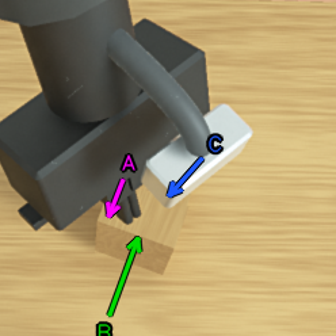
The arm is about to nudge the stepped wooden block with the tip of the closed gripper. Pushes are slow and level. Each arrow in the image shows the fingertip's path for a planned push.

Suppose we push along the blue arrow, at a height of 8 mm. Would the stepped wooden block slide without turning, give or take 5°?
Yes
